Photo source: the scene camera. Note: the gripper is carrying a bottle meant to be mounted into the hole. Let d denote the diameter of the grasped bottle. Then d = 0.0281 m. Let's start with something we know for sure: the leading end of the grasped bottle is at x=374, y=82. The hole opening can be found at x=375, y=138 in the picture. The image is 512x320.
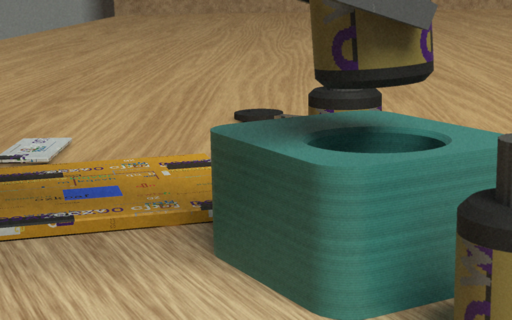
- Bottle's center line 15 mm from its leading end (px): x=370, y=19
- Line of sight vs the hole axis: 79.7°
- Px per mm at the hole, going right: 4.2
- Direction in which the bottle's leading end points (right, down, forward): [0.08, 0.98, 0.19]
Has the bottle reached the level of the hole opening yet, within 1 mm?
No
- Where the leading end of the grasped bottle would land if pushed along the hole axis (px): x=373, y=138
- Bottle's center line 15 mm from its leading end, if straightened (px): x=374, y=19
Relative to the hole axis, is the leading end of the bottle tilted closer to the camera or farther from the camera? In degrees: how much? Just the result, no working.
Closer, 0.5°
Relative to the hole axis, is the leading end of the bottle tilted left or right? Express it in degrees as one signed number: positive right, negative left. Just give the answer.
3.7
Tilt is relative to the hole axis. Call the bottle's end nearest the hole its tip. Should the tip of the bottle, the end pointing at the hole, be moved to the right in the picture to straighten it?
No
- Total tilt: 3.7°
